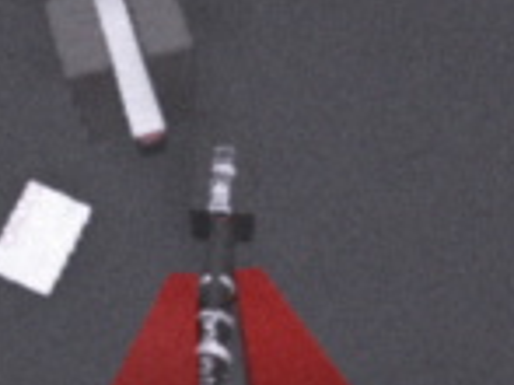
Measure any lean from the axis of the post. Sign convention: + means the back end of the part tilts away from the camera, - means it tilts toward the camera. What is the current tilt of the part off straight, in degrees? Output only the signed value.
-5
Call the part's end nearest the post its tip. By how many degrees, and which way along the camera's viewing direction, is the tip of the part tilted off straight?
5° away from the camera
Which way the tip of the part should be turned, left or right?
It should be turned to the left.
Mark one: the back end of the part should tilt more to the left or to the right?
right
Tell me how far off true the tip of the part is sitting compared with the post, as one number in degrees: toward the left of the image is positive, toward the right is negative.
-23°
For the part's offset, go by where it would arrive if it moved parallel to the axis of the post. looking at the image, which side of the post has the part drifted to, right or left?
right
